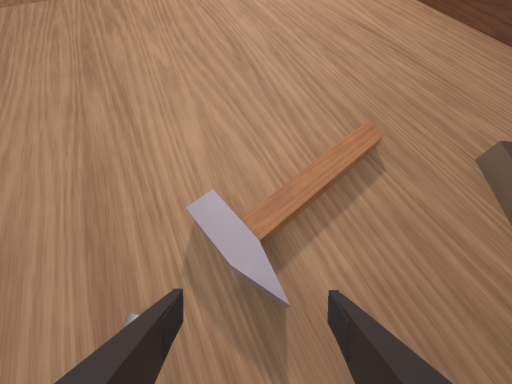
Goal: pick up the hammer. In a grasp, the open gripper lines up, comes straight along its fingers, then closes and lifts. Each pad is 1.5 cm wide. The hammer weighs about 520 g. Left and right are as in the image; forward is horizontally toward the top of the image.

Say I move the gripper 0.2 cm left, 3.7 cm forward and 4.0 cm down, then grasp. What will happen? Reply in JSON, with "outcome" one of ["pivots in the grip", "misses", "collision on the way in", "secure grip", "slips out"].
{"outcome": "secure grip"}

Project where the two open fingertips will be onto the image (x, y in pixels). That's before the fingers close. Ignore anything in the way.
[203, 254] and [301, 255]

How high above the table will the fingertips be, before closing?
1.9 cm

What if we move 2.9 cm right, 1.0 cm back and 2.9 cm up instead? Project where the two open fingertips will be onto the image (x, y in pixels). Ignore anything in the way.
[233, 327] and [428, 329]

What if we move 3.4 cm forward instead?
[193, 240] and [318, 241]

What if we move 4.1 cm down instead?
[200, 309] and [310, 310]

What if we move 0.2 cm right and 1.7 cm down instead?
[195, 307] and [323, 308]

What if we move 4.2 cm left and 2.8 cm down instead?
[128, 308] and [247, 309]

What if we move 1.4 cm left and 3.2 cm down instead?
[175, 308] and [291, 309]

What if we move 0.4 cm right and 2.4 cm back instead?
[184, 363] and [346, 364]
